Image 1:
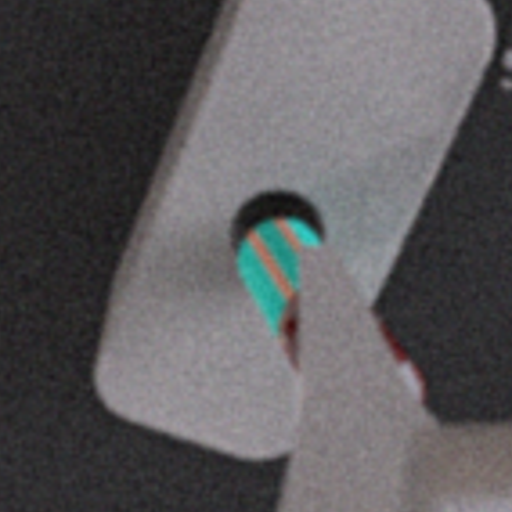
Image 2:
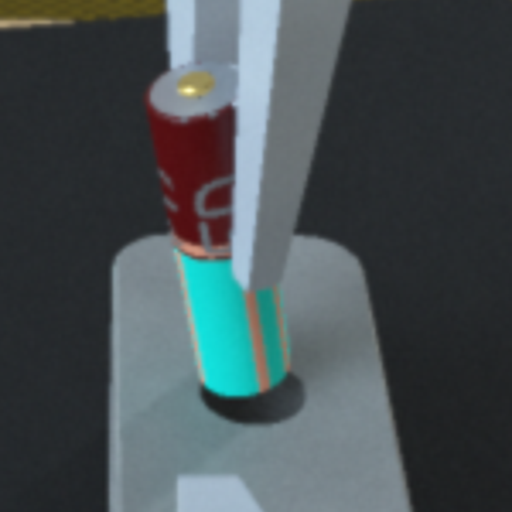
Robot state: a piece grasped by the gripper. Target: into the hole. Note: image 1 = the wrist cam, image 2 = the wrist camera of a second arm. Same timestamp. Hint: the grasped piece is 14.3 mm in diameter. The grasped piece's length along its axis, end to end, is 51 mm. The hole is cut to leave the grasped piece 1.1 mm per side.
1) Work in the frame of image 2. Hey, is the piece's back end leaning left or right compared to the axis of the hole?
left
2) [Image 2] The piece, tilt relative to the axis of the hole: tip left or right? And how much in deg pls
11° right
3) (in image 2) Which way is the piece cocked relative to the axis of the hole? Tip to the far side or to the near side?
far side
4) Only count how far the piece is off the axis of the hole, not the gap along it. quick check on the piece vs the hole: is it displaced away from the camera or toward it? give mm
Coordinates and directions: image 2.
away from the camera, 2.8 mm
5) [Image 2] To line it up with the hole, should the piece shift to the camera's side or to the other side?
the camera's side
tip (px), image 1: [278, 257]
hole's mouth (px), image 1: [277, 233]
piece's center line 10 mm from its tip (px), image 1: [294, 280]
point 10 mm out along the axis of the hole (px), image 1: [280, 256]
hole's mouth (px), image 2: [253, 392]
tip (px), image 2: [244, 366]
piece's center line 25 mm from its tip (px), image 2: [222, 236]
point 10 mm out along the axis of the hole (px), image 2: [258, 339]
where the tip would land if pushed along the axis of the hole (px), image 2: [243, 380]
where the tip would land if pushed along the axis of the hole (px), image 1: [277, 251]
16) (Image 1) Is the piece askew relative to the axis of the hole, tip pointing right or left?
left
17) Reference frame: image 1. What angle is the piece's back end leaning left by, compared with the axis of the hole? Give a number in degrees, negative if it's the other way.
-12
